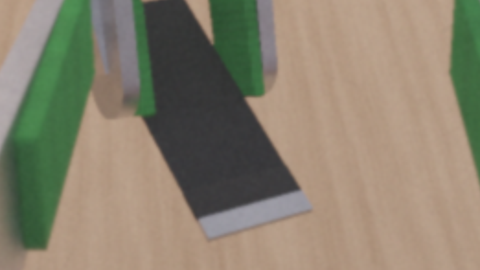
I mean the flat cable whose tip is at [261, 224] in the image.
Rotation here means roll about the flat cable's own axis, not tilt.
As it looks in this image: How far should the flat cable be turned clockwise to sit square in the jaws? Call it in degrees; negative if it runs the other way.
5

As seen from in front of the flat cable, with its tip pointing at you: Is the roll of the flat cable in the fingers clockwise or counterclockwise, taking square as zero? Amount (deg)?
Counterclockwise, 5°

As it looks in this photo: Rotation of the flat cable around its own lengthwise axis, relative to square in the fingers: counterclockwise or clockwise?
Counterclockwise

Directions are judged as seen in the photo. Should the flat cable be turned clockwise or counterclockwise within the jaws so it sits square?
Clockwise
